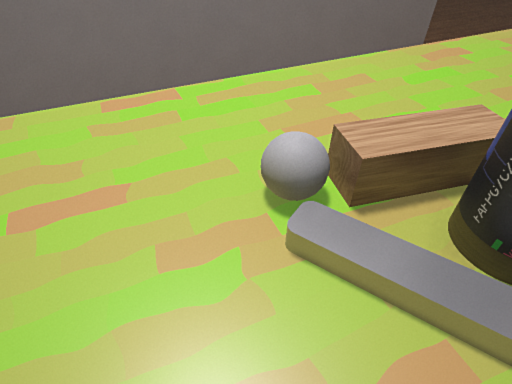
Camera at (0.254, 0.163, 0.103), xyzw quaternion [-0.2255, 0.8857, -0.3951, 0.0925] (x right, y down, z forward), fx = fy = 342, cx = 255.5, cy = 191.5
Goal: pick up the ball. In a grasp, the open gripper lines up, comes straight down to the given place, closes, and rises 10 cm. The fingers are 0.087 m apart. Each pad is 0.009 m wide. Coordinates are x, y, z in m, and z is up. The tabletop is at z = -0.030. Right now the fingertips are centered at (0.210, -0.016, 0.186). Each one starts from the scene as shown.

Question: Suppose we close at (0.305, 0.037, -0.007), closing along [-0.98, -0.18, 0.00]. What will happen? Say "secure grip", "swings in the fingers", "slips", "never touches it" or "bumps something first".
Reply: slips

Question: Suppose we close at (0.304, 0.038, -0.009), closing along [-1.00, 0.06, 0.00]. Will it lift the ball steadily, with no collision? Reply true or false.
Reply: false
